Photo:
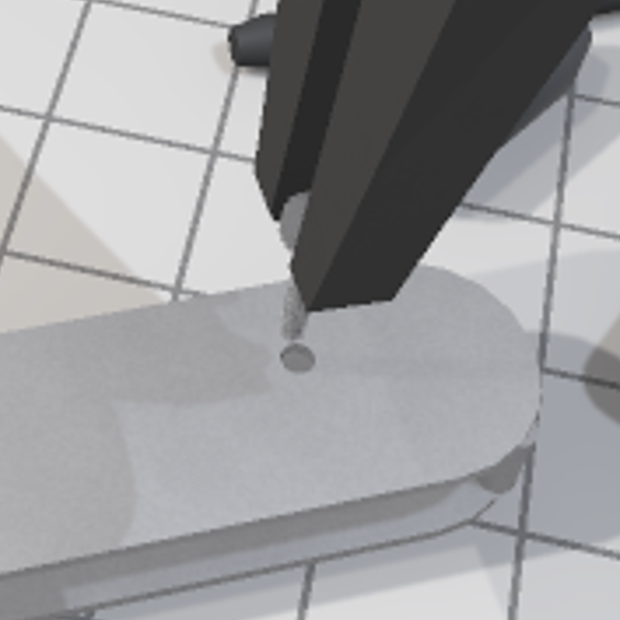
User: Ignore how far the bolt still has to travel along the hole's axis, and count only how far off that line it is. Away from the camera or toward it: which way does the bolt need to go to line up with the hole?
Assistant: away
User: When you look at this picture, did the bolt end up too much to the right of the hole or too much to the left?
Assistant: left
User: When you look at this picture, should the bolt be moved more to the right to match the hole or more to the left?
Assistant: right
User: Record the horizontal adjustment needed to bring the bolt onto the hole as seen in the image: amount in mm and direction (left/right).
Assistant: 1.3 mm right
